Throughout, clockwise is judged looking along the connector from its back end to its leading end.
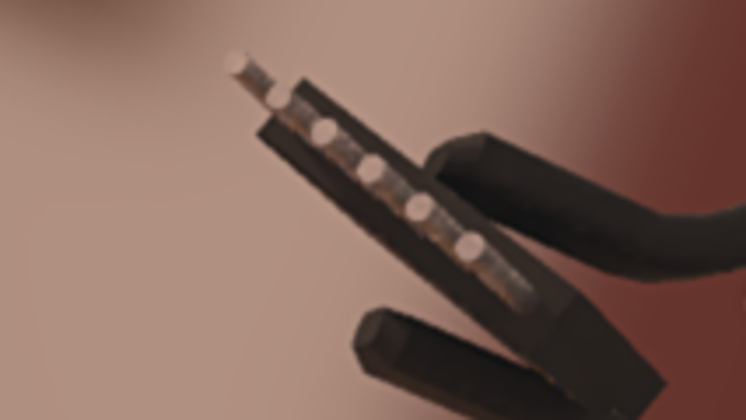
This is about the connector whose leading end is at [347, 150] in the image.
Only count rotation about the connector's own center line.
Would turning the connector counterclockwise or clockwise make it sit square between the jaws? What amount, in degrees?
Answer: clockwise, 21 degrees
